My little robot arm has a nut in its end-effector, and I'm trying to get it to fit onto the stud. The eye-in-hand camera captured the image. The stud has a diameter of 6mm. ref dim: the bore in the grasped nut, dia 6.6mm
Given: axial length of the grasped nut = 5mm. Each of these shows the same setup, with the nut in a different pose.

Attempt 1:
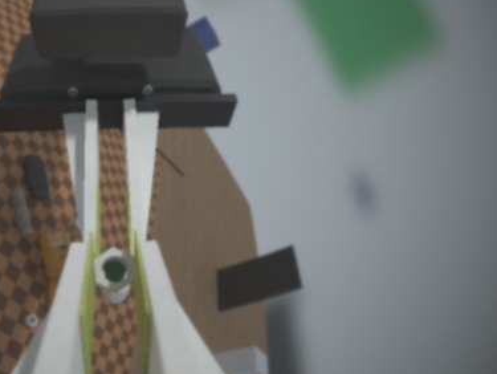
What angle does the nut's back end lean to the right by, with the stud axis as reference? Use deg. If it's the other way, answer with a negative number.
3
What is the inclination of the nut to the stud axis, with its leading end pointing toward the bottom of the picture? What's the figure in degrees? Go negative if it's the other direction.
1
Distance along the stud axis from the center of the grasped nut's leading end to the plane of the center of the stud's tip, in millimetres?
Unclear from nearly end-on: about 0 to 3 mm. A look from the side would help.

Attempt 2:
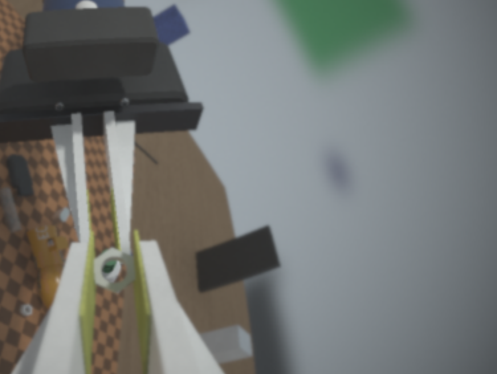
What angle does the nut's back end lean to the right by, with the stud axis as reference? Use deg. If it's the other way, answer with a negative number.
-3
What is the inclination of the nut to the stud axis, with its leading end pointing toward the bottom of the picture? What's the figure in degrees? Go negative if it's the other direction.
2
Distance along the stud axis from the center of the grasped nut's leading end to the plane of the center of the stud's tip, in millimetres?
Unclear from nearly end-on: about 16 to 27 mm. A look from the side would help.

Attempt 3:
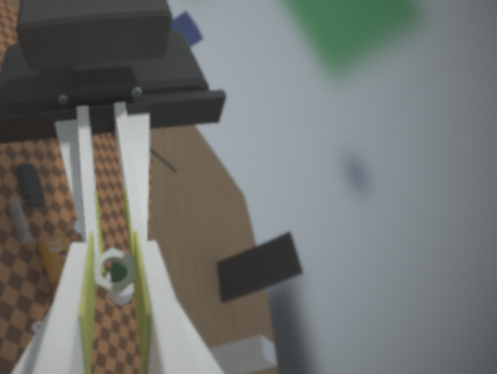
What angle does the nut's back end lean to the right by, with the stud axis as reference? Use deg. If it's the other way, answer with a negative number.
1
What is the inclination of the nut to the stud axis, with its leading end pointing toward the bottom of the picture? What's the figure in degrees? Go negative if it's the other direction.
0
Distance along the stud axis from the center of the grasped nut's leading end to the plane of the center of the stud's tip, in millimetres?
Unclear from nearly end-on: about 0 to 5 mm. A look from the side would help.
